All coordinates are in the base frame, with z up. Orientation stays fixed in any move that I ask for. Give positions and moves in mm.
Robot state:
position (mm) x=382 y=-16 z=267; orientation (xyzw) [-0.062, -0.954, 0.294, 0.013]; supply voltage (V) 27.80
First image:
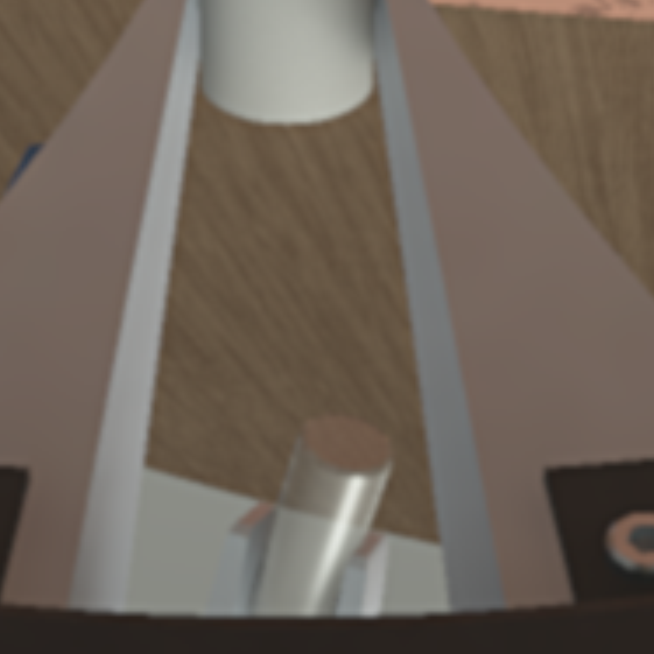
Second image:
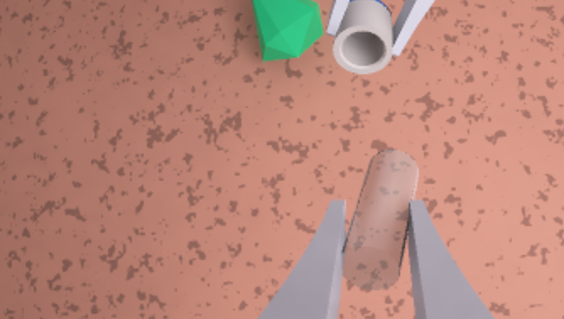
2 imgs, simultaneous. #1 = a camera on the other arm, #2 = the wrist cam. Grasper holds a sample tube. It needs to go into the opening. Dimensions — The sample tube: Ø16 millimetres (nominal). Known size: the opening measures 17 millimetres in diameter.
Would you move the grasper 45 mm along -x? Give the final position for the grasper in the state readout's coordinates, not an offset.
x=337 y=-16 z=267
